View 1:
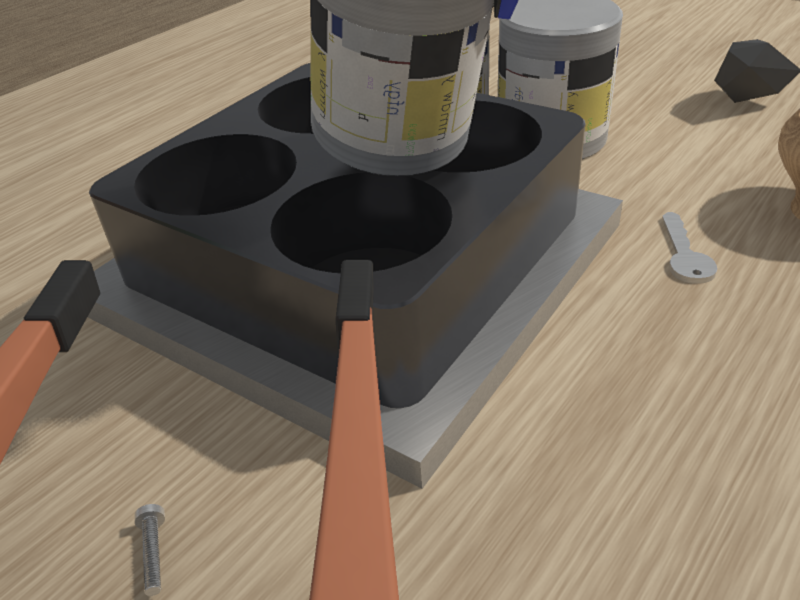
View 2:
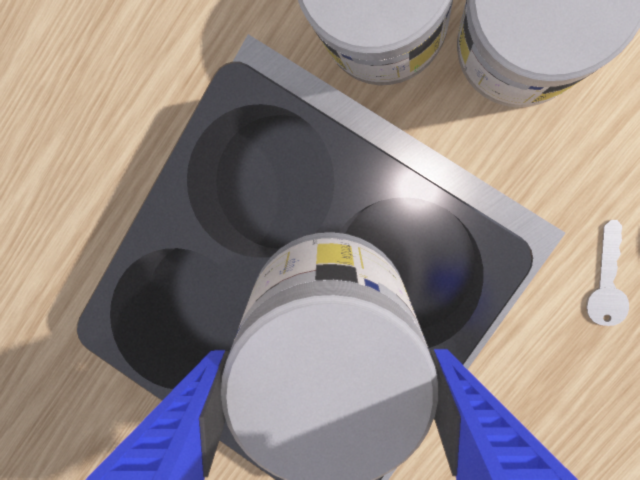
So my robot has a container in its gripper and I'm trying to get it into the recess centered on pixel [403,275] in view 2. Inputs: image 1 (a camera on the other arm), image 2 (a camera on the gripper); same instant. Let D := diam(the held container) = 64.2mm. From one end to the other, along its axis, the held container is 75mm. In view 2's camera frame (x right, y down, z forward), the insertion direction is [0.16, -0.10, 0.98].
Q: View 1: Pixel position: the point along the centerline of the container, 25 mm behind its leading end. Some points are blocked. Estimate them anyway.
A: (394,74)

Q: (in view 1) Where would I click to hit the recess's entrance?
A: (463,133)

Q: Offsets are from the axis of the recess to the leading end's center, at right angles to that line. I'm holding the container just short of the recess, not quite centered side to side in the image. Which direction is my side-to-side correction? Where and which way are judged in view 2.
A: Rightward.

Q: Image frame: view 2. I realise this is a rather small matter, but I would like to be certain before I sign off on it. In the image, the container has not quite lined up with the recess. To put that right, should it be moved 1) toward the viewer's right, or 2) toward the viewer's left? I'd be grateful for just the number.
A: 1

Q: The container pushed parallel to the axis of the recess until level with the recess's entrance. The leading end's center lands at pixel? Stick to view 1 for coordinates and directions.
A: (391,149)

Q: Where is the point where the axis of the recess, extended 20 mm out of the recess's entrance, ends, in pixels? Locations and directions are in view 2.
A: (401,283)

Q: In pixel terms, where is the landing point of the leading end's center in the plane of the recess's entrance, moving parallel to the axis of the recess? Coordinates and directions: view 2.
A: (332,300)

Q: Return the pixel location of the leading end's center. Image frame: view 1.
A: (389,127)

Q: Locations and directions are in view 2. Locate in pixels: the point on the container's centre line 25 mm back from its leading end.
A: (329,330)

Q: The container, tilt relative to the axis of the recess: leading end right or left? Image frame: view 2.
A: Left

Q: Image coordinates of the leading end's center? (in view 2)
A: (329,305)

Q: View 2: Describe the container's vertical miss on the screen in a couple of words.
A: Too far down

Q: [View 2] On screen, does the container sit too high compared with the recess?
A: No

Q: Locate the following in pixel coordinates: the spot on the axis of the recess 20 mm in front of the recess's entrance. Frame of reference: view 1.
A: (462,89)

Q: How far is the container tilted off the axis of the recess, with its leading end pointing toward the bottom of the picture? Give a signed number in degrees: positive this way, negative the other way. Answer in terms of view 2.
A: -9.9

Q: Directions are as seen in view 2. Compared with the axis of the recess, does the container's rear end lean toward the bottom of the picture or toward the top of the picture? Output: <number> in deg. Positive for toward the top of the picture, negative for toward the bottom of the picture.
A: -9.9

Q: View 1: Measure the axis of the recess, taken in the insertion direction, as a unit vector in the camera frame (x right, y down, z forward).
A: [0.07, 0.77, 0.64]

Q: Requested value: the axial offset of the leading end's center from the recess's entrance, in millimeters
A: 10
